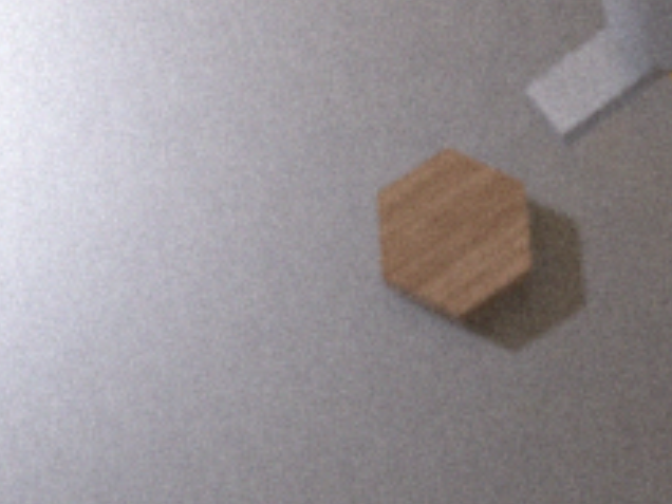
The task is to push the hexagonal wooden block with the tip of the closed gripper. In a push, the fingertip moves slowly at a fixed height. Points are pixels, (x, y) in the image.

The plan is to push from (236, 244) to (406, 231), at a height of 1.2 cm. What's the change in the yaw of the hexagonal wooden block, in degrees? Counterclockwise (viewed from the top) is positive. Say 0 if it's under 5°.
0
